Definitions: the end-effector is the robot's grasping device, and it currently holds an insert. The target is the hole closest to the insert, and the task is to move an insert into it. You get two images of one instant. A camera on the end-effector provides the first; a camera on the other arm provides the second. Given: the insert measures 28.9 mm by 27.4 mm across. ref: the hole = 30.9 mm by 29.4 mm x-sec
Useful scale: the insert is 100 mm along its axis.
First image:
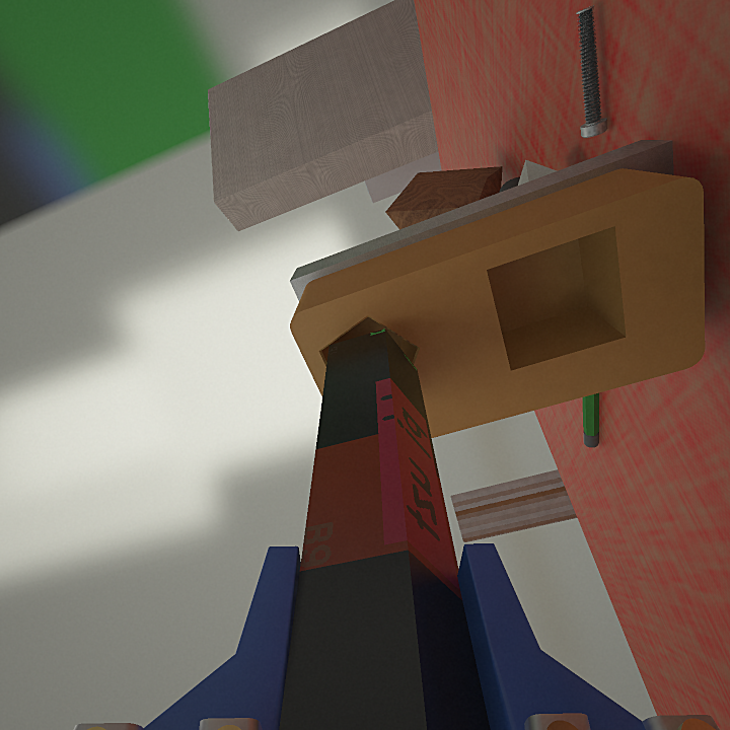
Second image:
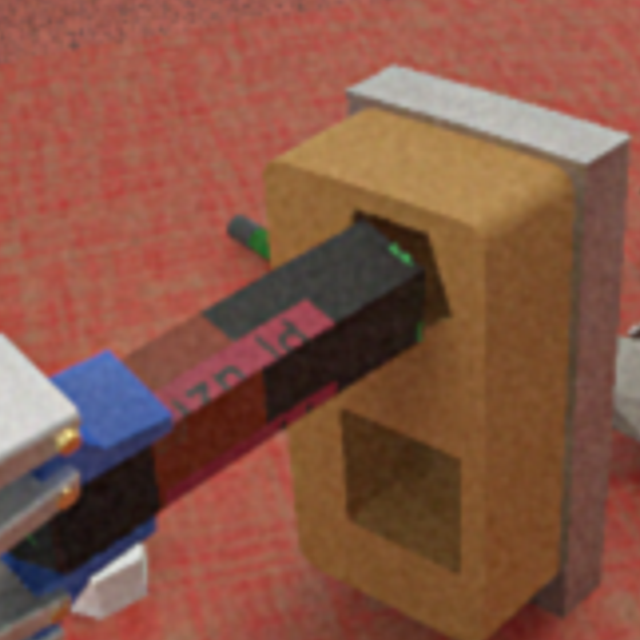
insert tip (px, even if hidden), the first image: (369, 367)
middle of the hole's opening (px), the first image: (369, 364)
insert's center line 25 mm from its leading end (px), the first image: (370, 416)
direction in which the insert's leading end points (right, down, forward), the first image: [0.01, -0.52, 0.86]
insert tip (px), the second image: (384, 282)
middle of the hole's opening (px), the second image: (392, 275)
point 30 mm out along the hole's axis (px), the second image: (299, 337)
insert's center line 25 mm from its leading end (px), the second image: (301, 331)
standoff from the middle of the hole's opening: 3.3 mm
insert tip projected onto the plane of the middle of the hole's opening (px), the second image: (393, 275)
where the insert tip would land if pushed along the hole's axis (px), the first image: (369, 362)
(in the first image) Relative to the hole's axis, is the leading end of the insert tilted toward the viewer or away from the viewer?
toward
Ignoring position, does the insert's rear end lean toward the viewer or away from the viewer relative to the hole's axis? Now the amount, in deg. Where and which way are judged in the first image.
3 degrees away
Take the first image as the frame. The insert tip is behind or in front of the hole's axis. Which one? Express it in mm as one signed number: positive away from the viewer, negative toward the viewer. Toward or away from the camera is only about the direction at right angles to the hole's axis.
-0.4
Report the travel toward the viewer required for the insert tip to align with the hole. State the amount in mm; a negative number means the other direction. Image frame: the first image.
-0.4
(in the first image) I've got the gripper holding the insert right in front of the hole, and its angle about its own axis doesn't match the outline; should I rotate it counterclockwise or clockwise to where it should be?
Rotate it 20° counterclockwise.
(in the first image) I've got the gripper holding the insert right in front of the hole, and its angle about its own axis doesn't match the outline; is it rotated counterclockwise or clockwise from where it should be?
It's rotated 20° clockwise from where it should be.
